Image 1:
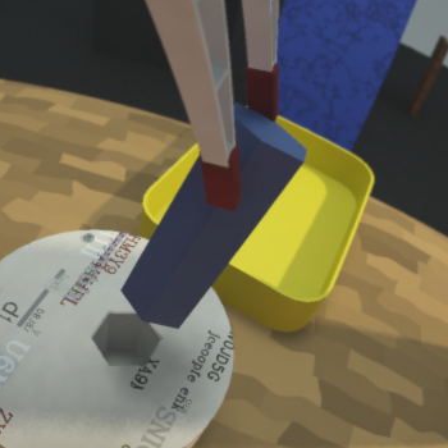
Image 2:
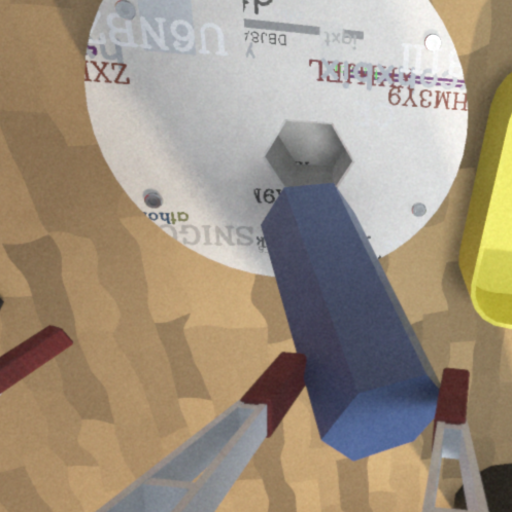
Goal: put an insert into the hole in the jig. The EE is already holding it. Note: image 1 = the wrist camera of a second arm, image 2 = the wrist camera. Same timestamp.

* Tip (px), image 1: (156, 299)
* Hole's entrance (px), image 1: (126, 337)
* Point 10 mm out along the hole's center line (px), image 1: (127, 327)
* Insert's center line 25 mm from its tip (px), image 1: (182, 260)
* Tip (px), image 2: (309, 218)
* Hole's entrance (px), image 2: (309, 159)
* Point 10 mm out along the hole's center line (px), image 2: (307, 166)
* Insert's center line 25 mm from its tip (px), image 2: (326, 260)
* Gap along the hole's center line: 40 mm
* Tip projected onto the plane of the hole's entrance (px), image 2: (316, 183)
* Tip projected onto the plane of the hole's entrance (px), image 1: (147, 342)
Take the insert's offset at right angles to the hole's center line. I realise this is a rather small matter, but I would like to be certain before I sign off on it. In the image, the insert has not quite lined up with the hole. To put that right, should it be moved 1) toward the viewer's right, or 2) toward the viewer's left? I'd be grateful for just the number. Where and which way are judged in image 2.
2
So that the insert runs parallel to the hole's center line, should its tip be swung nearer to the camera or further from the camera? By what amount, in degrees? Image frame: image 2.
9° further
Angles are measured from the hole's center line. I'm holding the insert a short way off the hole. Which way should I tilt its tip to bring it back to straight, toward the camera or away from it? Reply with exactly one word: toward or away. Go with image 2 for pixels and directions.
away
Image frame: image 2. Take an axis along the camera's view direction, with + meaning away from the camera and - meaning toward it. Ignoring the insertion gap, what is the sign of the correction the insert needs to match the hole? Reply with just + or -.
-
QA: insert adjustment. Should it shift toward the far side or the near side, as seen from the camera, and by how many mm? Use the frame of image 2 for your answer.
Near side, 10 mm
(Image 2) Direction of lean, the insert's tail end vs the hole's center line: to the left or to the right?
Right
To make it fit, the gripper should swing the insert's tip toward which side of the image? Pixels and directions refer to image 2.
Right
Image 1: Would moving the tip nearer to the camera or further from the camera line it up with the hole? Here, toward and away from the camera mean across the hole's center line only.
Further
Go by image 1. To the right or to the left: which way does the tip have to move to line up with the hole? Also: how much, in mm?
11 mm left
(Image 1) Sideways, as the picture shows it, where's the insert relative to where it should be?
Too far right
